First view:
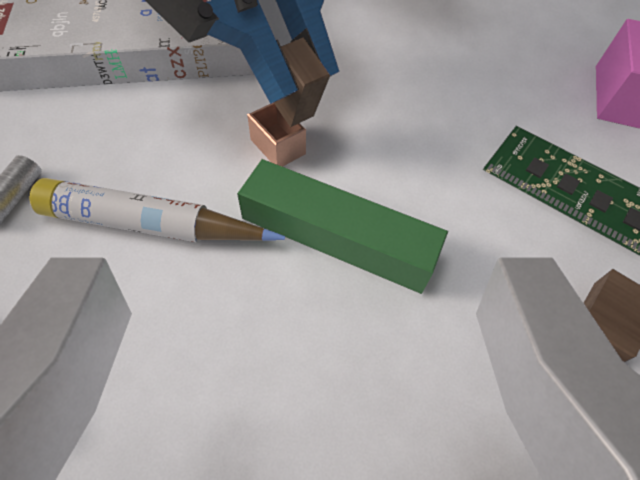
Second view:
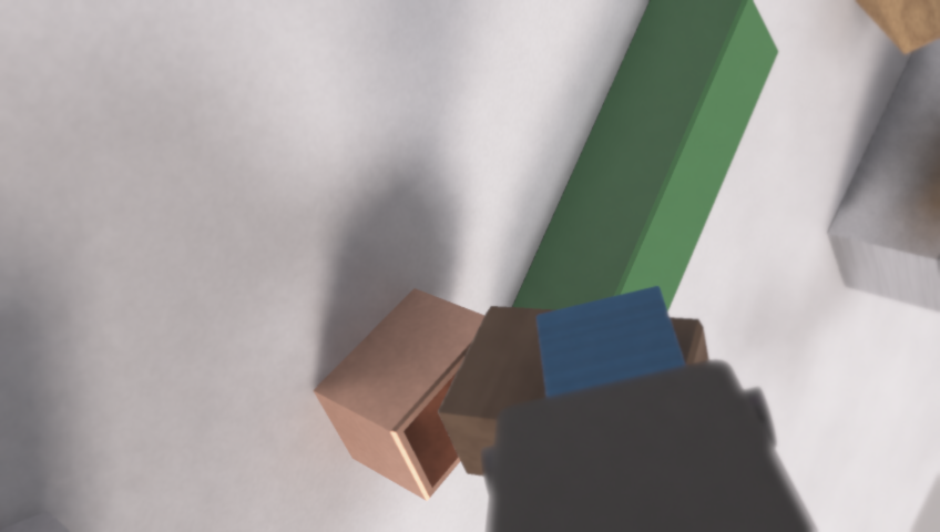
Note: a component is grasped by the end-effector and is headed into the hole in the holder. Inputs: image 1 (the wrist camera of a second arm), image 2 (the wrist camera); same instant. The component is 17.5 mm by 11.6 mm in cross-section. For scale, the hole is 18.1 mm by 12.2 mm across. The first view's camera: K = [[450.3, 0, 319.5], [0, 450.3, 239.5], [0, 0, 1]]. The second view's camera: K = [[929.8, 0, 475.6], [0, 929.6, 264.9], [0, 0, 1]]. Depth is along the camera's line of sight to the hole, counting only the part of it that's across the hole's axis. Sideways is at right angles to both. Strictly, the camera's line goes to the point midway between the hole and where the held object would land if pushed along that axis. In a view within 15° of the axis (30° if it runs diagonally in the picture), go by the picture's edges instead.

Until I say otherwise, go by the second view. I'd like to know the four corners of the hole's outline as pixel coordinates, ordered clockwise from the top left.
(491, 333), (513, 392), (432, 488), (403, 431)

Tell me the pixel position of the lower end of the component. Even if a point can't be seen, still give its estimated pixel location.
(474, 387)

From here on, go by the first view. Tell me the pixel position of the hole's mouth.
(276, 121)

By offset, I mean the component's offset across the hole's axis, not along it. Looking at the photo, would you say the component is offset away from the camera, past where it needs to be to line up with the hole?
Yes

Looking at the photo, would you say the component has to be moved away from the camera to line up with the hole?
No

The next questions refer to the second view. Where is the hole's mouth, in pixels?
(461, 410)

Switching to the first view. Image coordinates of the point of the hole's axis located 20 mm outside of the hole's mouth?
(274, 80)

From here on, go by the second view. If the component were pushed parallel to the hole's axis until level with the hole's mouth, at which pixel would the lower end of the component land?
(447, 375)

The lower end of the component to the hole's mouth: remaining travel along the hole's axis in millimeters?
5 mm

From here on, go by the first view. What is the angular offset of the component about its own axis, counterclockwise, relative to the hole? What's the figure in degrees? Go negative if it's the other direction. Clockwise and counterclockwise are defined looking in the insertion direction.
-1

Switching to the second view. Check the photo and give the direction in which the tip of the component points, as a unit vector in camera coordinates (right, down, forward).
[-0.90, -0.04, 0.44]

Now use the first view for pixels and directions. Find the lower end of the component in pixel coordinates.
(290, 105)

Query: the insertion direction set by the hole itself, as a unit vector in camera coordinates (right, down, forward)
[-0.04, 0.52, 0.85]

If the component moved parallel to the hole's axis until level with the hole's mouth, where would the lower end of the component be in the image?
(290, 114)

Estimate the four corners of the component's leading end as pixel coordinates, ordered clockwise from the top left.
(268, 94), (290, 85), (311, 116), (290, 126)

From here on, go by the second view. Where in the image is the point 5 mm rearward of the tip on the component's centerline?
(511, 391)

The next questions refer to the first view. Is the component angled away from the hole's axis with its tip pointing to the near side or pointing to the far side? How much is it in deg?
15 deg to the far side

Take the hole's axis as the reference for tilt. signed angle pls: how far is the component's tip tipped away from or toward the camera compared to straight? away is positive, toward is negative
+15°

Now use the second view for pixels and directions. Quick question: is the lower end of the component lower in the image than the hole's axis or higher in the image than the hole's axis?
Higher

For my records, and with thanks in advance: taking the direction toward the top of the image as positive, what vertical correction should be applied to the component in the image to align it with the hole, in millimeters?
-3 mm
